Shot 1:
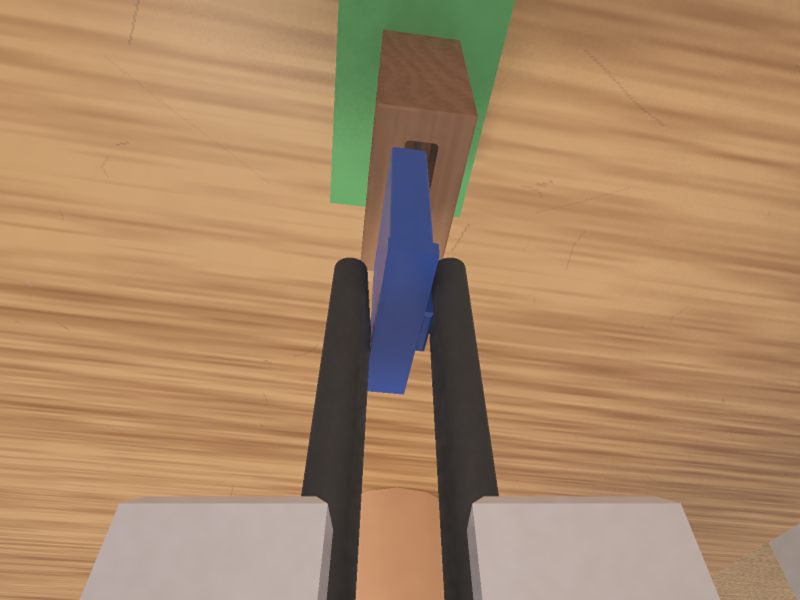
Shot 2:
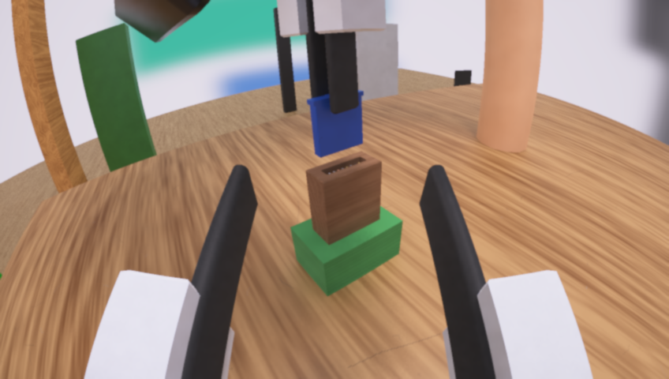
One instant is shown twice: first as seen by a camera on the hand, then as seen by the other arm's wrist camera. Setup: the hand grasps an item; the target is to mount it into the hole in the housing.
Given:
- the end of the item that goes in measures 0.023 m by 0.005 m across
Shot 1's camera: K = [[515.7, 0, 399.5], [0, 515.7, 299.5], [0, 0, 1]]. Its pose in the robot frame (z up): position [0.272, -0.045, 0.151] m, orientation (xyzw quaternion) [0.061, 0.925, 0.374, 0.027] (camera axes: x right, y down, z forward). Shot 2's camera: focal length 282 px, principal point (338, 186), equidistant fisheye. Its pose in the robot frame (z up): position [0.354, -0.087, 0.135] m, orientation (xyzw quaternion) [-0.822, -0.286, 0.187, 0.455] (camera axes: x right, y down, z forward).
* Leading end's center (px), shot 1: (397, 216)
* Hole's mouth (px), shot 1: (411, 203)
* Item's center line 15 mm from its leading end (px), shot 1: (397, 279)
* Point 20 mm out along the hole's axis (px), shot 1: (413, 278)
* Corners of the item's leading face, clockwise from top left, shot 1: (391, 145), (427, 150), (402, 274), (373, 270)
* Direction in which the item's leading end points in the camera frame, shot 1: [0.00, -0.68, 0.73]
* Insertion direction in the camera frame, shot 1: [0.00, -0.69, 0.72]
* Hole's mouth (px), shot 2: (344, 165)
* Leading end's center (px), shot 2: (339, 149)
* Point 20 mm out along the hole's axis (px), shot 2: (342, 125)
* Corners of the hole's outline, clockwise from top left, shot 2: (320, 170), (360, 156), (367, 160), (327, 174)
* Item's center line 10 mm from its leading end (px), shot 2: (338, 127)
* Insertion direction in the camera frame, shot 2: [0.05, 0.86, 0.52]
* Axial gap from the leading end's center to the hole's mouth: 10.6 mm
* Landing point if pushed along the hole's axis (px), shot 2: (340, 170)
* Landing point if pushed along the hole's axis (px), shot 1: (398, 180)

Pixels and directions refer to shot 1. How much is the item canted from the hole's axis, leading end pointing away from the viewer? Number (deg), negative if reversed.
1

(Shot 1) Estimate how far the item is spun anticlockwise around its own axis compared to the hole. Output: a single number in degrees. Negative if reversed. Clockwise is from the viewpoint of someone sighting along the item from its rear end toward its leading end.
-1

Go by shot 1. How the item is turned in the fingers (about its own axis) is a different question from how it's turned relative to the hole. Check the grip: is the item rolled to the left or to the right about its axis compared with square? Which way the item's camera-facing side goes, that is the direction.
Right

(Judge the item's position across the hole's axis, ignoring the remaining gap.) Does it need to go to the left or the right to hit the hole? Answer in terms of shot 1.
right

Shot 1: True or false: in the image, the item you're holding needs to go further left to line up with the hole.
False

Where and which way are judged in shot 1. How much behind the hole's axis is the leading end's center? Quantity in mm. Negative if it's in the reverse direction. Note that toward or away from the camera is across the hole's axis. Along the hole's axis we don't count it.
-4.7

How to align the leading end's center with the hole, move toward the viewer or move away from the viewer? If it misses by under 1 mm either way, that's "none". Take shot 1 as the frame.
Away
